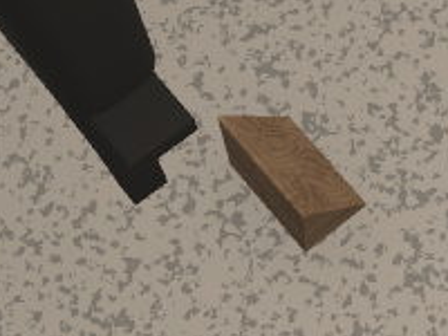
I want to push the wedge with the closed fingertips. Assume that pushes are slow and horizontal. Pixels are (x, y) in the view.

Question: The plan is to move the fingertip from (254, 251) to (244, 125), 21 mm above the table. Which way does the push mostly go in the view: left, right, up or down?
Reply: up

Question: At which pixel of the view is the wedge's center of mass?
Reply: (287, 177)

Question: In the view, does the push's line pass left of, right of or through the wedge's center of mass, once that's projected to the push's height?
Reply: Left of it

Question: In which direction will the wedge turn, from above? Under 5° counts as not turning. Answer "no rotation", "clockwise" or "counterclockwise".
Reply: clockwise
